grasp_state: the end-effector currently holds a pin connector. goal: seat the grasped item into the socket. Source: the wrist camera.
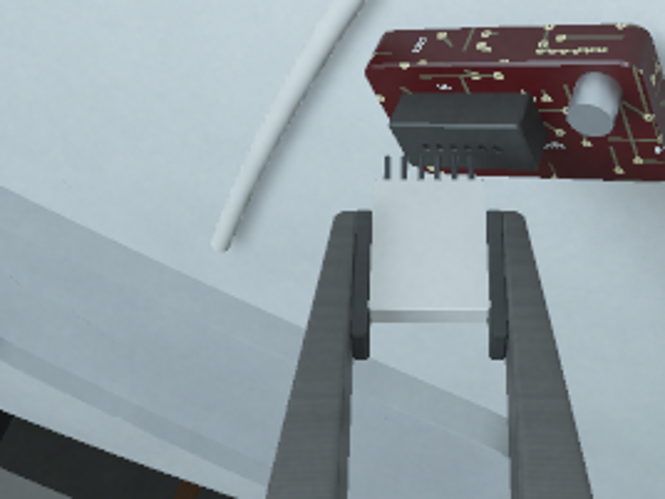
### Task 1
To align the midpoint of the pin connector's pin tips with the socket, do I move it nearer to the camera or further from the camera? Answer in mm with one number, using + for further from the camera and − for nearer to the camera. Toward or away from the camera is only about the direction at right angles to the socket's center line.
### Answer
5.1

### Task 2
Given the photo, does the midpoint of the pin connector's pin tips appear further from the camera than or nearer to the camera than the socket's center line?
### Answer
nearer
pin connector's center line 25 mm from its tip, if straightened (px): (372, 292)

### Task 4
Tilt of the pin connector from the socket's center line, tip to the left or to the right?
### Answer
left

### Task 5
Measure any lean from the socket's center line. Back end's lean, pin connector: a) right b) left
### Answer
a

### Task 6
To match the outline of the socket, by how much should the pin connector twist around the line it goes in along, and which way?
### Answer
Anticlockwise, 20.3°.

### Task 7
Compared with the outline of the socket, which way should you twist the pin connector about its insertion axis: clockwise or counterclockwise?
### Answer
Twist it counterclockwise.
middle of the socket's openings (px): (461, 148)
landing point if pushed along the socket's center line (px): (444, 121)

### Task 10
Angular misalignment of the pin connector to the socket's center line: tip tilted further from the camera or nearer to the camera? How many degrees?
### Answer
further, 12.1°

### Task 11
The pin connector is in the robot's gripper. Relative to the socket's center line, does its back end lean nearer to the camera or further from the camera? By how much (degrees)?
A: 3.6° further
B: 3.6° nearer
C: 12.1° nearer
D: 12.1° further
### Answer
C
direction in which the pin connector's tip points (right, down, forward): [0.00, -0.75, 0.67]
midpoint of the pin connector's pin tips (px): (429, 157)
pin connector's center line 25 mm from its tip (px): (429, 287)
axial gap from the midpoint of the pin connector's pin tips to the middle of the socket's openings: 7.5 mm
